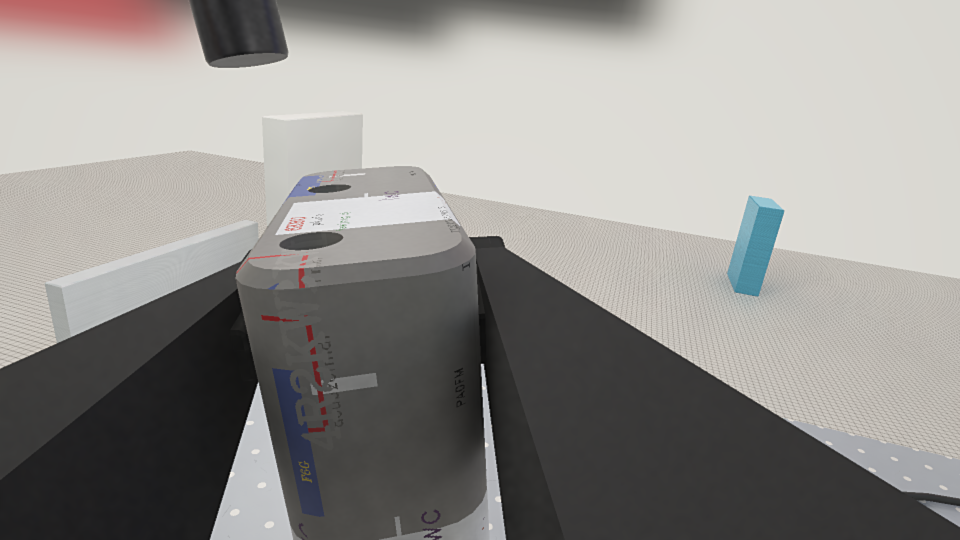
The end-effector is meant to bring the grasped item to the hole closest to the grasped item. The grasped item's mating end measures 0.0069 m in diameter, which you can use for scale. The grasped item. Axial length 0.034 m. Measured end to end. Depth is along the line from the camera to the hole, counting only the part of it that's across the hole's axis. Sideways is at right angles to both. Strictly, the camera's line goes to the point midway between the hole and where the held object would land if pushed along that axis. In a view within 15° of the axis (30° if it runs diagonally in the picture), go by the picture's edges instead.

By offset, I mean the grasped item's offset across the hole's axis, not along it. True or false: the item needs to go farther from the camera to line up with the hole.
True

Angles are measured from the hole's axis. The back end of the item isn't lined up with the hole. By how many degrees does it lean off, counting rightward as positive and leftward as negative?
-5°

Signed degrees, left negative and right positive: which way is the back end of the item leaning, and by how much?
-5°

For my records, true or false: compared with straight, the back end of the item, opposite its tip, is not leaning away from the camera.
False

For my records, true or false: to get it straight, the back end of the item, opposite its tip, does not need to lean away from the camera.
True

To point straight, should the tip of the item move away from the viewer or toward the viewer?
away

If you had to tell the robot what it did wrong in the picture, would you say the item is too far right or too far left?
I'd say it's too far left.
